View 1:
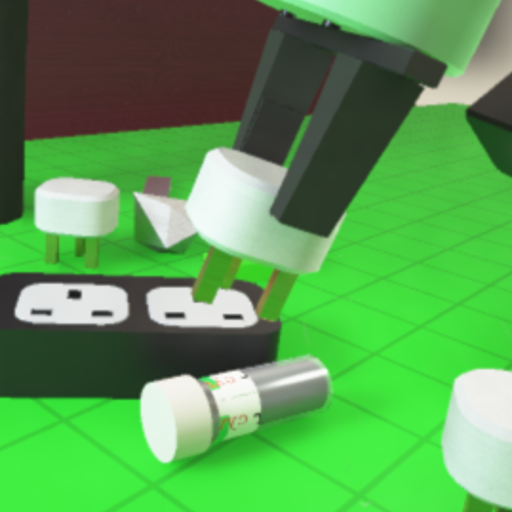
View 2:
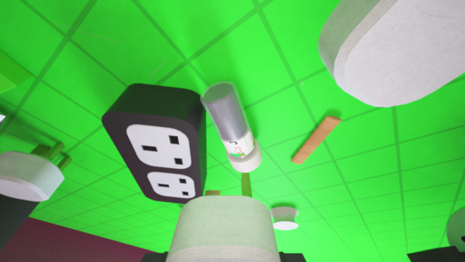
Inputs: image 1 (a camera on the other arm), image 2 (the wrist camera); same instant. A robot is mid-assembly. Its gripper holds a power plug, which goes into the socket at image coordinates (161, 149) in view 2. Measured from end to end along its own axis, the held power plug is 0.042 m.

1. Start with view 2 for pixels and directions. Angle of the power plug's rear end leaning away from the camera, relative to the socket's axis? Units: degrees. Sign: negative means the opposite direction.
-17.1

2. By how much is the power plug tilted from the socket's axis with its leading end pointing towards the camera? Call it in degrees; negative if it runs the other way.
-17.1

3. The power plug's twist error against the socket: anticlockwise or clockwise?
The twist error is anticlockwise.

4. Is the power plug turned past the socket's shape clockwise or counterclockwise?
counterclockwise

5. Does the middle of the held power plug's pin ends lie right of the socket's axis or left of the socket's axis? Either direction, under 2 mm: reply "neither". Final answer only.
Right

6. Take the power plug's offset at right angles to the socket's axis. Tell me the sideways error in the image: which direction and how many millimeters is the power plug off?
Right, 42.6 mm

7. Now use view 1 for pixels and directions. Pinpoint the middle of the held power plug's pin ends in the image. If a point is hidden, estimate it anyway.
x=225, y=294

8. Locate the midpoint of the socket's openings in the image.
x=201, y=305

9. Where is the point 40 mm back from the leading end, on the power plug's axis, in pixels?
x=276, y=180

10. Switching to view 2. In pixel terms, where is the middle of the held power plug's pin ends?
x=226, y=192

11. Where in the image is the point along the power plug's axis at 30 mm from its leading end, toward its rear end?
x=224, y=251

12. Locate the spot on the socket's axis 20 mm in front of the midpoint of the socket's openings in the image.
x=149, y=178

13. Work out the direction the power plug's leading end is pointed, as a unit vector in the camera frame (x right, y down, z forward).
[0.00, -0.48, 0.88]

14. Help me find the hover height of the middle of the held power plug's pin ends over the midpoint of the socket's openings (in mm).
23.5 mm

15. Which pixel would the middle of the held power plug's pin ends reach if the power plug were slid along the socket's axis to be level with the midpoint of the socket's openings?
x=230, y=156

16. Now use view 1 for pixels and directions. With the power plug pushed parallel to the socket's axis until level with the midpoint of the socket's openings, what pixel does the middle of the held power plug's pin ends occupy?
x=219, y=360
